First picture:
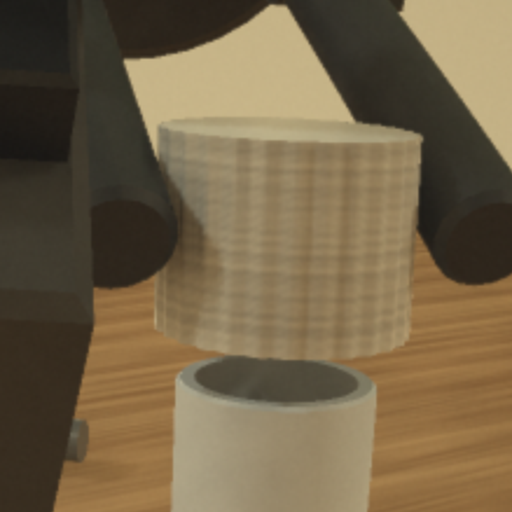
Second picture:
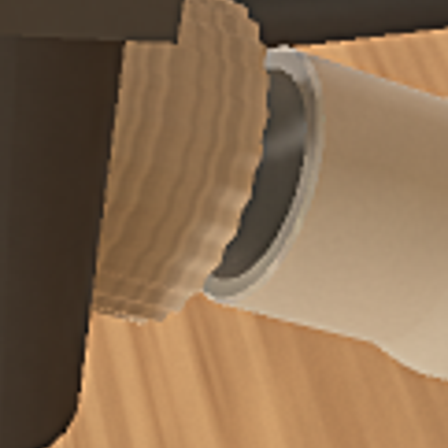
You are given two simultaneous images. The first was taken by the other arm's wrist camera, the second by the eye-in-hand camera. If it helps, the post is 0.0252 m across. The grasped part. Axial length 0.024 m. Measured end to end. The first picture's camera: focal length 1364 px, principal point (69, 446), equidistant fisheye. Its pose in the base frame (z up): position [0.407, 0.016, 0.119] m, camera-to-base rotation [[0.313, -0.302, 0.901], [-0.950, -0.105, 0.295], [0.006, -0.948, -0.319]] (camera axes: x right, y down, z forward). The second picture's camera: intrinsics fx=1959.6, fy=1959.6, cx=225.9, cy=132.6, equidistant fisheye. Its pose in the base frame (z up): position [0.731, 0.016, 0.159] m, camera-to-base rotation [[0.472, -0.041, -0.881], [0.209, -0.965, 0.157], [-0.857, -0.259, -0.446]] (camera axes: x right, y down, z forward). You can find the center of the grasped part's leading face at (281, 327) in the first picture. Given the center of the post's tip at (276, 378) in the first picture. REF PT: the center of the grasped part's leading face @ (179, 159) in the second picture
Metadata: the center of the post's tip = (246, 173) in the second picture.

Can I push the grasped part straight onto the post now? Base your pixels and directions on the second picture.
Not yet. Shift the grasped part 0.7 mm closer to the camera. Then guide it straight on.
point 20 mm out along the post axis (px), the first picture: (283, 219)
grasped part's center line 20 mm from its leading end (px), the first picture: (288, 164)
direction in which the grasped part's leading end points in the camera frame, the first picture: [-0.01, 0.95, 0.32]
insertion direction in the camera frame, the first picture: [-0.01, 0.95, 0.32]
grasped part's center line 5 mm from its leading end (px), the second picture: (132, 146)
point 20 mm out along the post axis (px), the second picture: (57, 117)
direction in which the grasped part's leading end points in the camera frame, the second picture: [0.86, 0.26, 0.45]
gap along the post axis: 6.8 mm
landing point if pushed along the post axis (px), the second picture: (241, 177)
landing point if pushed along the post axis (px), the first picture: (279, 380)

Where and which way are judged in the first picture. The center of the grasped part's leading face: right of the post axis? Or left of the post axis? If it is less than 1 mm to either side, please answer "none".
none

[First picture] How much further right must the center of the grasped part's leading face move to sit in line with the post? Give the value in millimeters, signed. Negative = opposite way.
-0.3
